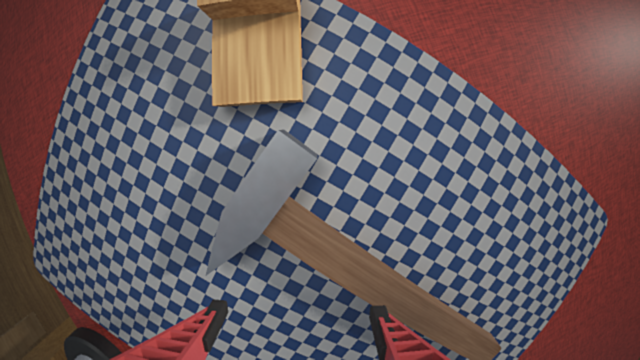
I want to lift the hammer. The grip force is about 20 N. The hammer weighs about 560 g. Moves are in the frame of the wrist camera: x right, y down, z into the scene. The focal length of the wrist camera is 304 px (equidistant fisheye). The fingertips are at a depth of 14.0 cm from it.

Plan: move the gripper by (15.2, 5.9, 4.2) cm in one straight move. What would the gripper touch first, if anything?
Nothing
